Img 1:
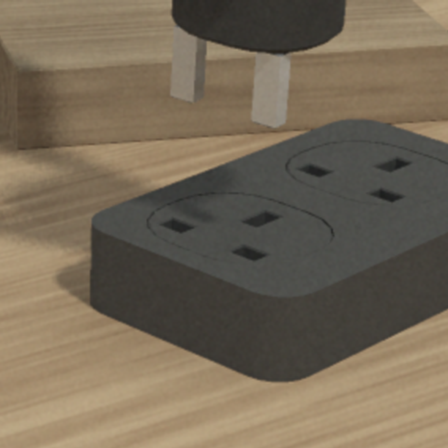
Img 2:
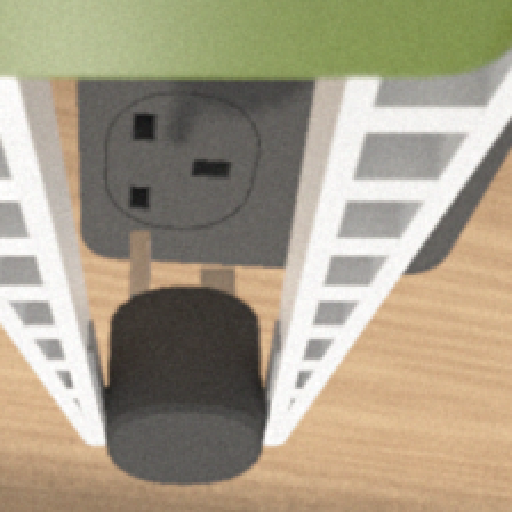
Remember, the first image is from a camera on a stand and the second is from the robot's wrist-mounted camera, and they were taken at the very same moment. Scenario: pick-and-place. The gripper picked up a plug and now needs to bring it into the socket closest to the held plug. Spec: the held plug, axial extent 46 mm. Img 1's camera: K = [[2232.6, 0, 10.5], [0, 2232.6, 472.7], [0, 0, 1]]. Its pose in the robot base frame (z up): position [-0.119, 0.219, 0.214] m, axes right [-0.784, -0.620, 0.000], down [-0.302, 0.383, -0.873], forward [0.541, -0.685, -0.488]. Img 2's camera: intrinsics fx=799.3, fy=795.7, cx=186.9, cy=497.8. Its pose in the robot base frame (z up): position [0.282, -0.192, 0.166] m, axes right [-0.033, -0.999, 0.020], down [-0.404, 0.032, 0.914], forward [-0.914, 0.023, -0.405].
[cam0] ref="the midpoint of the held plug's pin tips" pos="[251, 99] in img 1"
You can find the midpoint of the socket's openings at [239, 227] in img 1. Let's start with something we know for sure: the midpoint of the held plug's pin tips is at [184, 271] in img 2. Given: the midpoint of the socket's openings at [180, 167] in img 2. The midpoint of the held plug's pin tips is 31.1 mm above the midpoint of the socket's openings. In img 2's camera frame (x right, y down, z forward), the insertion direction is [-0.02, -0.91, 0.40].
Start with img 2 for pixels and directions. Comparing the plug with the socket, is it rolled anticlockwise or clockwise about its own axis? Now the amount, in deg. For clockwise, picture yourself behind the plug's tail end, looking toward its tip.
Anticlockwise, 6.0 deg
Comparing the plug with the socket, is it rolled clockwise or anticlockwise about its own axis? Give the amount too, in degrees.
Anticlockwise, 6.0 deg
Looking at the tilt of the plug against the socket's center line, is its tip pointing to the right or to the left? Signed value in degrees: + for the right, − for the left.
1.2
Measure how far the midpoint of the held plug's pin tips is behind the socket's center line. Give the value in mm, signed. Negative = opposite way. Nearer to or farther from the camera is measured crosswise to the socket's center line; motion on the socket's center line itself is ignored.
1
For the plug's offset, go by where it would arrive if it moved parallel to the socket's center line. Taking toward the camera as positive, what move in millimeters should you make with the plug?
1 mm
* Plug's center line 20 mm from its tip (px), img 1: [257, 13]
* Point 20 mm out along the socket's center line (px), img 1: [244, 145]
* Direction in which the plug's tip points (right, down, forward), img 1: [-0.01, 0.86, 0.52]
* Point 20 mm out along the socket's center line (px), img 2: [182, 230]
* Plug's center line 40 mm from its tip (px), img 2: [184, 425]
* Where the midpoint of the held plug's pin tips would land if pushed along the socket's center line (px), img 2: [182, 170]
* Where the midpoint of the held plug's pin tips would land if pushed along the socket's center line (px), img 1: [244, 228]
